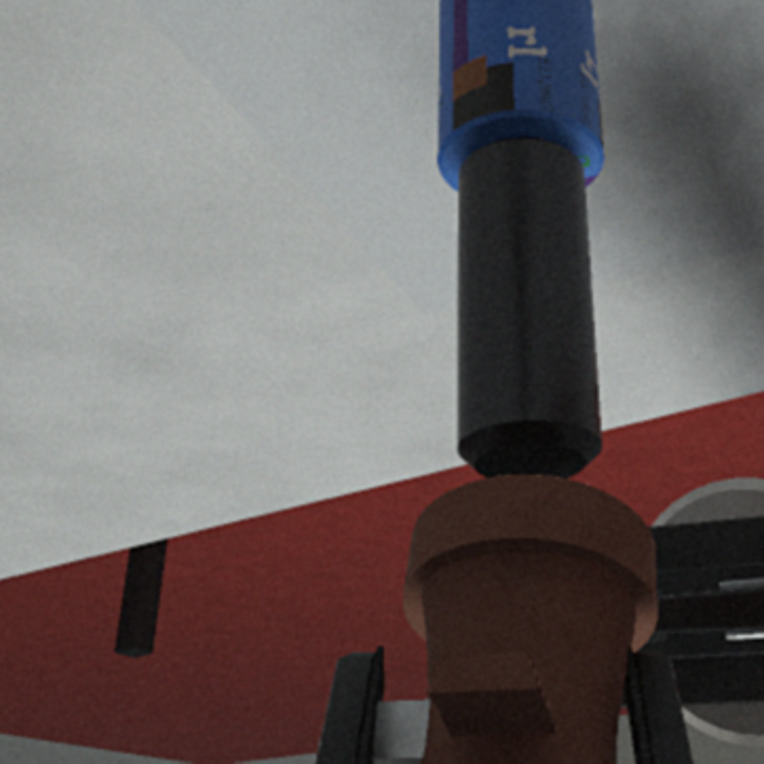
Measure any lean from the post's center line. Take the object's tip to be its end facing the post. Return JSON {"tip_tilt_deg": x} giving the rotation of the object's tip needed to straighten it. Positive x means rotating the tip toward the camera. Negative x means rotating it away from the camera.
{"tip_tilt_deg": 17.1}
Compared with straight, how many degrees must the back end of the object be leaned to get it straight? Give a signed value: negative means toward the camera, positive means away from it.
+17.1°
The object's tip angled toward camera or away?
away
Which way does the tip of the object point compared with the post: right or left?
Right
